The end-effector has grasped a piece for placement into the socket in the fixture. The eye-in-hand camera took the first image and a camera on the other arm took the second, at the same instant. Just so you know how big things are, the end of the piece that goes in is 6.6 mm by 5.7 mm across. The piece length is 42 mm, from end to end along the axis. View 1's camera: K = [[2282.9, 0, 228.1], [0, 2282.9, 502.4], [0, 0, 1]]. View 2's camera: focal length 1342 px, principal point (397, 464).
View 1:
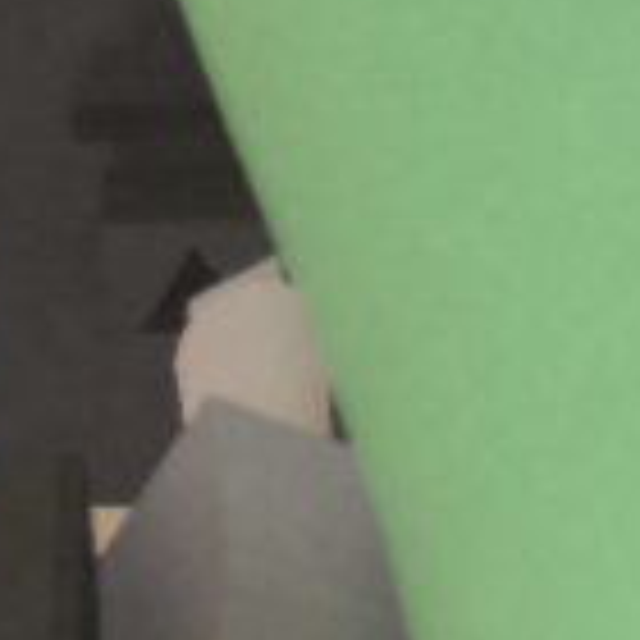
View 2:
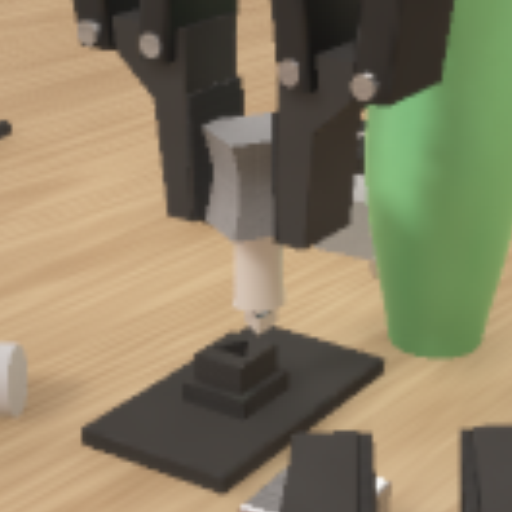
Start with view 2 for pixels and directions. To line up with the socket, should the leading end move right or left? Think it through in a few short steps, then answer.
Leading end at (260, 327), socket at (235, 347)
Gap along the axis ≈ 4.1 mm
Pushed straight in, it lands at (260, 345)
Its miss has a component of 25.0 px right
Scale that way ≈ 4.84 px/mm
Offset = 25.0 / 4.84 = 5.2 mm
Answer: left

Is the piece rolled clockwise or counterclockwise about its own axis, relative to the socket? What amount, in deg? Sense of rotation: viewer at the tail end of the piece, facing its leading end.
clockwise, 30°

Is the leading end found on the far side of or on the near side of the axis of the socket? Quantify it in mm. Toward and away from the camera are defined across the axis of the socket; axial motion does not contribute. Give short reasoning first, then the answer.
View 2: leading end at (260, 327), socket at (235, 347)
View 1: leading end at (251, 295), socket at (197, 306)
Let g be the gap along the axis, d the offset away from view 2's camera, and s the offset to the right in view 2
s ≈ 5.2 mm
In view 2 it looks 4.2 mm out along the axis: 0.9 g + 0.44 d = 4.2
In view 1 it looks -0.7 mm out along the axis: 0.62 g - 0.62 d - 0.48 s = -0.7
Solving: g = 4.1 mm, d = 1.2 mm
Answer: far side, 1.2 mm
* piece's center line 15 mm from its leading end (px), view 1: (258, 456)
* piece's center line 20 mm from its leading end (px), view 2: (258, 236)
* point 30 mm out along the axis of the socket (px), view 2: (231, 209)
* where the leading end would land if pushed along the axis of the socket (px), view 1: (250, 255)
